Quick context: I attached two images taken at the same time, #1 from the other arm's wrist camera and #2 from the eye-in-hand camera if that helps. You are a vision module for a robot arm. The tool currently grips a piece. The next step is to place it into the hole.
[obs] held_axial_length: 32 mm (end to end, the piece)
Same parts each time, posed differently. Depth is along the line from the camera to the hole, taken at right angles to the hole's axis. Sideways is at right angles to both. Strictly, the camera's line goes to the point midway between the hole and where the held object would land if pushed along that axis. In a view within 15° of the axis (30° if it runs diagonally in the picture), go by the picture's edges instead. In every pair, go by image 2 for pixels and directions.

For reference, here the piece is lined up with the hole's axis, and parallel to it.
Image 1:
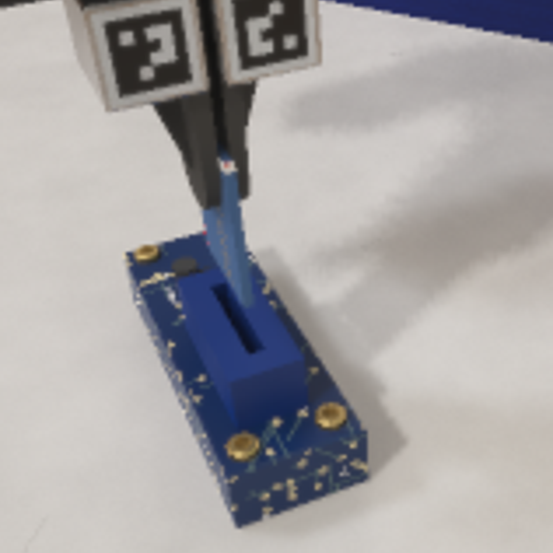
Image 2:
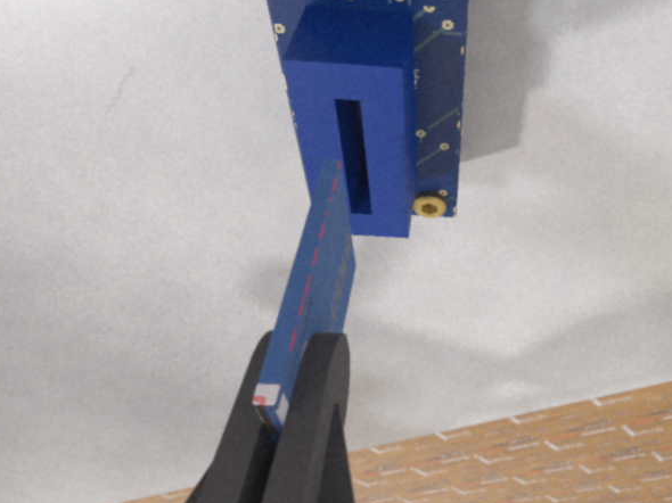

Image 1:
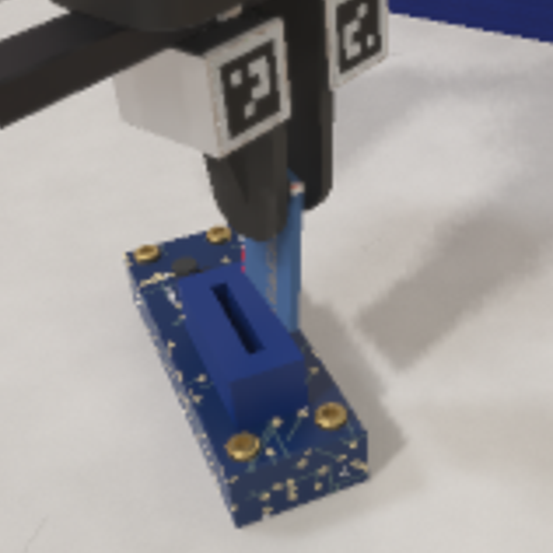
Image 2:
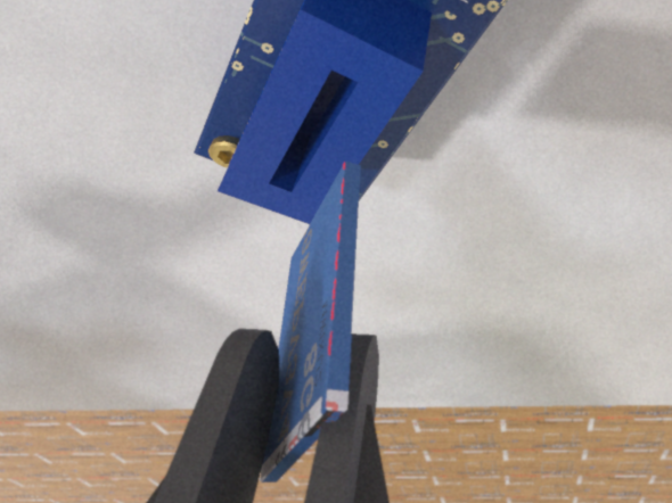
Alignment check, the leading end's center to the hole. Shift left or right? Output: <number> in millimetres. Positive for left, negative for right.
5
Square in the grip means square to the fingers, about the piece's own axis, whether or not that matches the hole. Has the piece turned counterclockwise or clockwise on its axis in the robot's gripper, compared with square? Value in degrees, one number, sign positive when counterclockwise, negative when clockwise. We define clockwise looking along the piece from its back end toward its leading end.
-26
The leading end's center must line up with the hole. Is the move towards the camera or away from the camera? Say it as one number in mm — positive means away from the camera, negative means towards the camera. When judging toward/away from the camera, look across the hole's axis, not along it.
-7
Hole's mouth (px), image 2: (309, 137)

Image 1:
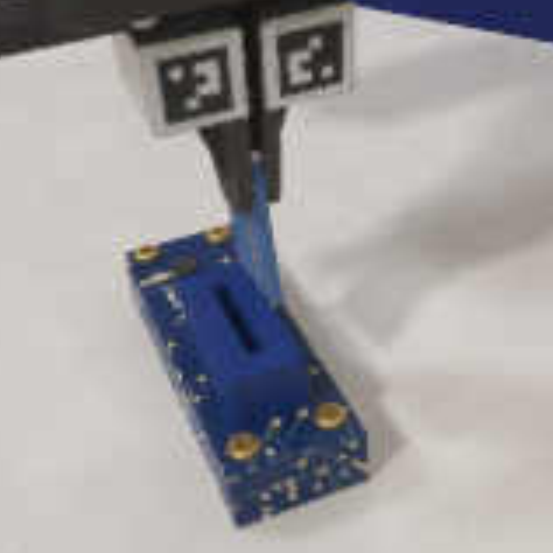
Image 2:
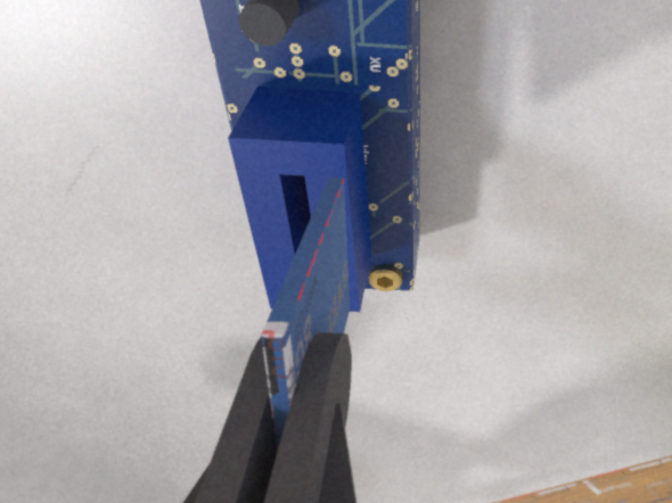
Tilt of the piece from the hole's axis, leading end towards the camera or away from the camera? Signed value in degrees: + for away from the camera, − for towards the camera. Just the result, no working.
12
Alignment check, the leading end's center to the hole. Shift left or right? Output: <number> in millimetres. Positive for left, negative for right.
6
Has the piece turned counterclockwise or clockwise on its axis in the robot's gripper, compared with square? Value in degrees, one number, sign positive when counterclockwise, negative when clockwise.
0
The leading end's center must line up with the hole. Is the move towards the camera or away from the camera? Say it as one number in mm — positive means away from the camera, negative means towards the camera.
5
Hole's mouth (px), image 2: (302, 236)

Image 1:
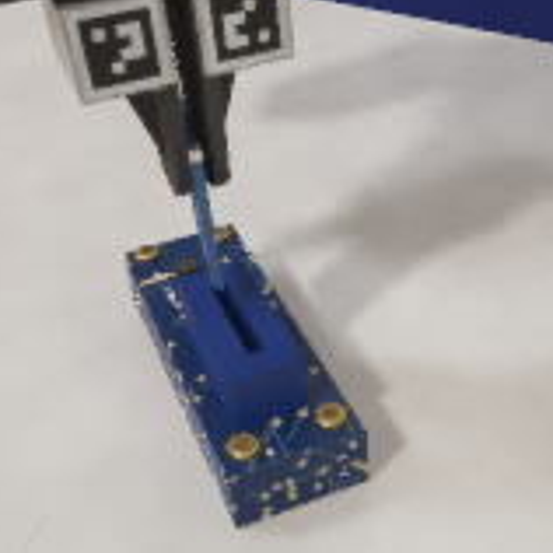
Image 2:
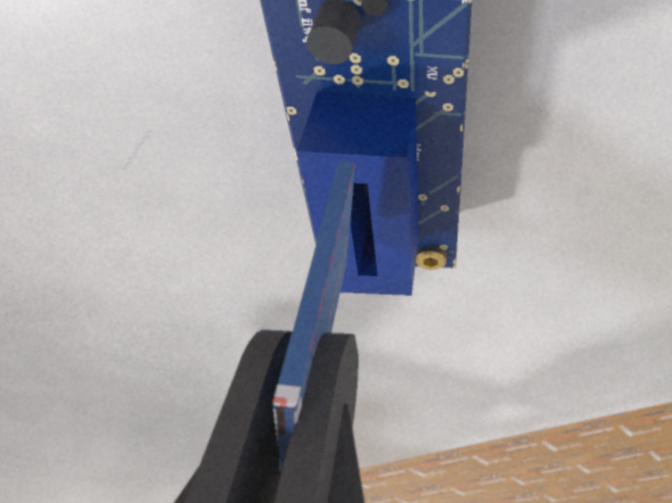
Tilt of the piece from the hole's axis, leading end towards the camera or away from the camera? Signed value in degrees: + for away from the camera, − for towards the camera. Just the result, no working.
0
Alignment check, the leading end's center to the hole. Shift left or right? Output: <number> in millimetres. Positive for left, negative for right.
-3
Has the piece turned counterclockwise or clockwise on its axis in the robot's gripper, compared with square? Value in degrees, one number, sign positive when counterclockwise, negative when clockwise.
-8
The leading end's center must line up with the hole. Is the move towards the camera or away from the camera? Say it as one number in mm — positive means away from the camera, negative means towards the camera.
13
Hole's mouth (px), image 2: (362, 233)

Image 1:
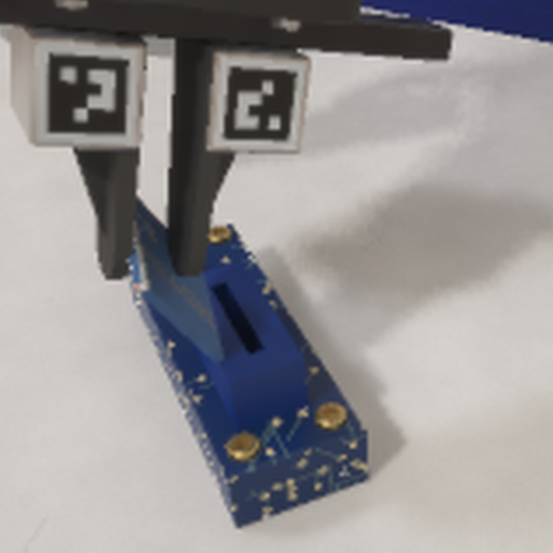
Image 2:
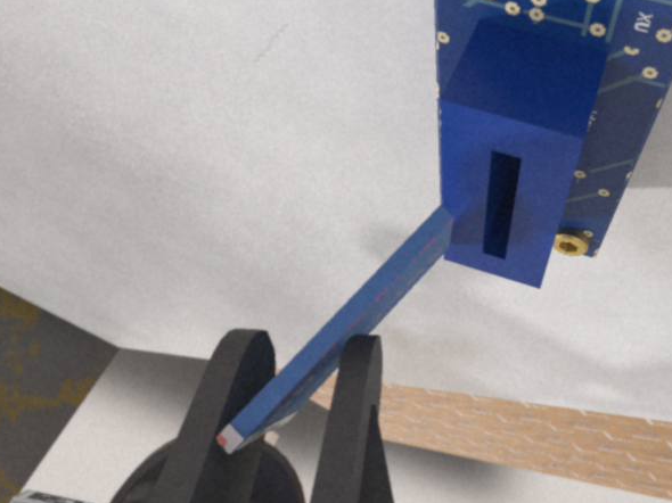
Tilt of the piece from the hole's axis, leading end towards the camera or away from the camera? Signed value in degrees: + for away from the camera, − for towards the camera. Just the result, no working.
-18
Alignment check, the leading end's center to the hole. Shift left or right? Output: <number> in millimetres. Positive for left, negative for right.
-6
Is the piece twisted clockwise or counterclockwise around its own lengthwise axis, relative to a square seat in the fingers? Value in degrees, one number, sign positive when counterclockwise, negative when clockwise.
-2
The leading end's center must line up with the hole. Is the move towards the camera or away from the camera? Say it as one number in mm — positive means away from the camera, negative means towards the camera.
-2
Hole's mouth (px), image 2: (499, 212)
